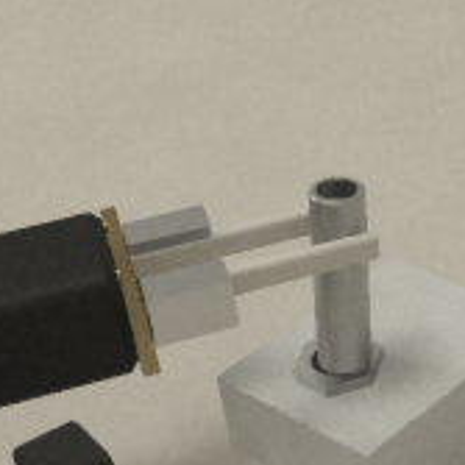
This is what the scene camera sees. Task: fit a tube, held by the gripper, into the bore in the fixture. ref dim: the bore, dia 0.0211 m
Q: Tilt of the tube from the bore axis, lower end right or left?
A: Left
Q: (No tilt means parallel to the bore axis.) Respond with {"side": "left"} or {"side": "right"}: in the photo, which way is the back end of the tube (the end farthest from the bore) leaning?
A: {"side": "right"}
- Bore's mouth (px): (337, 358)
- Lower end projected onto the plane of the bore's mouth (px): (345, 360)
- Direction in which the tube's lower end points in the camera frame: [-0.01, 0.85, 0.52]
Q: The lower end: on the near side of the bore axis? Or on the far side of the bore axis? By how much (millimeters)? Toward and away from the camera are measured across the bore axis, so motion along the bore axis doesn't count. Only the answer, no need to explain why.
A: Near side, 2.4 mm
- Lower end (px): (344, 357)
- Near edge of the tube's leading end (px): (347, 373)
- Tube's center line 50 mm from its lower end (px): (339, 245)
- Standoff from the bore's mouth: 1.3 mm
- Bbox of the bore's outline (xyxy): [310, 341, 364, 375]
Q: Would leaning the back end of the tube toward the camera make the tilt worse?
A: No
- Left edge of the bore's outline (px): (310, 363)
